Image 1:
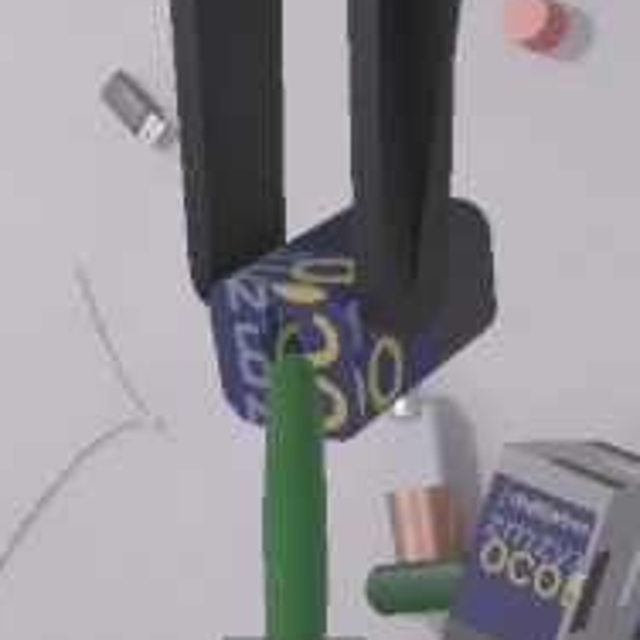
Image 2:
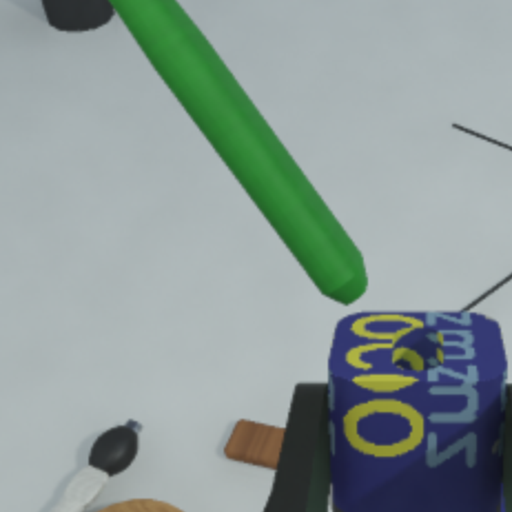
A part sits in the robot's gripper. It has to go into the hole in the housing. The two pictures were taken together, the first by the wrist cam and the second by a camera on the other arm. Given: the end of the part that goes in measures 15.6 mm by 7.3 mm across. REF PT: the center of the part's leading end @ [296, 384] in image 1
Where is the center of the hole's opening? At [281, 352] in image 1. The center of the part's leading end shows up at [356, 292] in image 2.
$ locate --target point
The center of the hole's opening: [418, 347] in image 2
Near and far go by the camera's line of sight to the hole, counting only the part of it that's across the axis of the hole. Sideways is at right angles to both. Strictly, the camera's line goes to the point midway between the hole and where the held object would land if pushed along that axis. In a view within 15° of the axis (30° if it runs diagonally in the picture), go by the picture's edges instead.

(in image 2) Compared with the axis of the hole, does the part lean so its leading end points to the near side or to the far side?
Near side
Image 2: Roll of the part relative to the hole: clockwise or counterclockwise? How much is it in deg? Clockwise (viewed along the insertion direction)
Counterclockwise, 1°
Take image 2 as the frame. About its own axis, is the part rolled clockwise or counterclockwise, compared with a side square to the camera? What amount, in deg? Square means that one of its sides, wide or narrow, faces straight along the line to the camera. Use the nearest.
Clockwise, 14°
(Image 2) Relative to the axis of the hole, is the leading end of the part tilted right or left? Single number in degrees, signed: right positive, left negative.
+34
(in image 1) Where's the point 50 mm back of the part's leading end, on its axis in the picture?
[295, 568]
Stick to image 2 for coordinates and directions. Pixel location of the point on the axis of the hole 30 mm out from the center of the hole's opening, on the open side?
[419, 178]
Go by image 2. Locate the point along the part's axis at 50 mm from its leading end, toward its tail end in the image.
[169, 37]
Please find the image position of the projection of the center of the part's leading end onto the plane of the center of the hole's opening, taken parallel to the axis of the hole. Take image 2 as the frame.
[357, 347]
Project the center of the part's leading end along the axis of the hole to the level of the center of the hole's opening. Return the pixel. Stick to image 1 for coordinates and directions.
[332, 359]
